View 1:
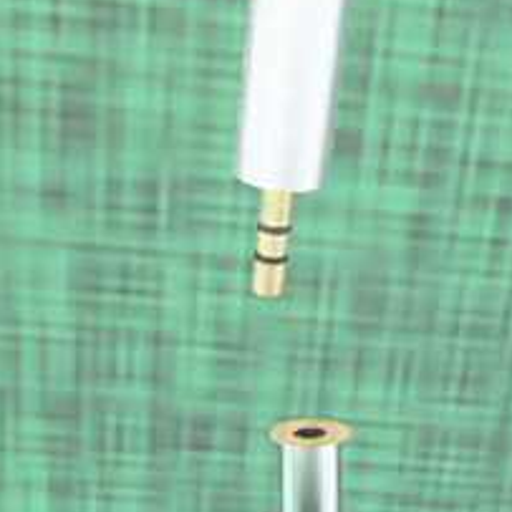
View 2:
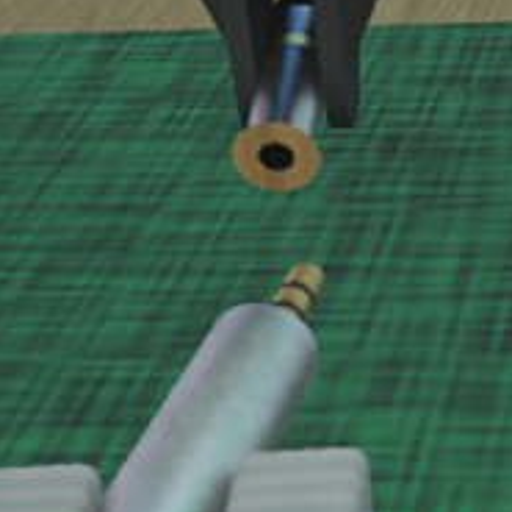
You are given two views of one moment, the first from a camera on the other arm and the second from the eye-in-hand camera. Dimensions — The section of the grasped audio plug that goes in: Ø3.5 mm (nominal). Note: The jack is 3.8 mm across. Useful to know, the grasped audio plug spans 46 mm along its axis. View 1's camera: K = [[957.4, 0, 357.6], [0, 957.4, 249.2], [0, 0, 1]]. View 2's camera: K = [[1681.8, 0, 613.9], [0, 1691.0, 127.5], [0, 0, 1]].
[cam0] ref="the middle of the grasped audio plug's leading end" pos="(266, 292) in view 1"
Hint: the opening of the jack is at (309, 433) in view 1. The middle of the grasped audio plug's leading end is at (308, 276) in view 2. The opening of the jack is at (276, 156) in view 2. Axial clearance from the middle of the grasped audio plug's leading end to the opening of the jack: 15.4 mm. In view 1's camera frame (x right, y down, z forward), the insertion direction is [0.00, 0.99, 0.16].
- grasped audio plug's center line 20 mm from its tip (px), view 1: (286, 118)
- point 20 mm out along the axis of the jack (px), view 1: (308, 255)
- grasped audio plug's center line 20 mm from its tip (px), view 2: (242, 390)
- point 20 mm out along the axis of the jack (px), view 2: (248, 294)
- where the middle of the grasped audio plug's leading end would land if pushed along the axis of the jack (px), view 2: (325, 173)
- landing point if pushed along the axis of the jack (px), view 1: (268, 426)
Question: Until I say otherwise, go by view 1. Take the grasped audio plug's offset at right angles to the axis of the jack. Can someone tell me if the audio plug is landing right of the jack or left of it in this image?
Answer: It's landing left of it.
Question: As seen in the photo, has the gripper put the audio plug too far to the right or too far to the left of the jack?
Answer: It has put it too far to the left.
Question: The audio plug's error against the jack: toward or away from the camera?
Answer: Away
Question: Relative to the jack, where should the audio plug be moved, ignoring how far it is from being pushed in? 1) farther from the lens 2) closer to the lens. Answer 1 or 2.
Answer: 2
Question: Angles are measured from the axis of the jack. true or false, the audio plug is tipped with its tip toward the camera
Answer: false
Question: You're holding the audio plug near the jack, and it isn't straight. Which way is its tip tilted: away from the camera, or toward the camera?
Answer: away
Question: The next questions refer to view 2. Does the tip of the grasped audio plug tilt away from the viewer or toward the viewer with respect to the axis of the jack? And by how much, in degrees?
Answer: 12° away
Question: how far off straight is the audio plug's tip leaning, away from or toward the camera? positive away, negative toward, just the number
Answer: +12°
